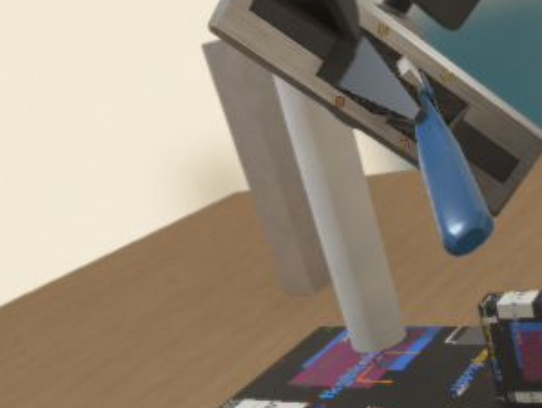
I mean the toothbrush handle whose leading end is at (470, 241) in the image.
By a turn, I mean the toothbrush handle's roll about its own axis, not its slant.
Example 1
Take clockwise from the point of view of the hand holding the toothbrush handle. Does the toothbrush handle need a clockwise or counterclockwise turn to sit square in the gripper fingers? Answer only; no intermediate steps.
clockwise
